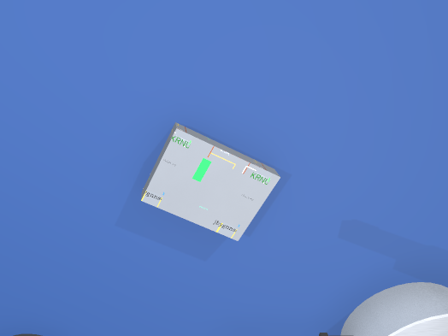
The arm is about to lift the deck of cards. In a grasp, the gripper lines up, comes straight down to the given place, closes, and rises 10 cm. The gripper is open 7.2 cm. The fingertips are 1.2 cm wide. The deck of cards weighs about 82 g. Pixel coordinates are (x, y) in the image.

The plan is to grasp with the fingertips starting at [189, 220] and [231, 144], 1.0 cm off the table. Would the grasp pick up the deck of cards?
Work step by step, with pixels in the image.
Way in: clear.
The fingers overlap it by 0.8 cm from their tips.
Width at the pads: 6.3 cm
Once gripped, the pads press on it head-on.
Weight: about 82 g
Center of mass: [208, 184], 0.1 cm horizontally from the middle of where it's gripped
The pads can hold that.
Answer: Yes
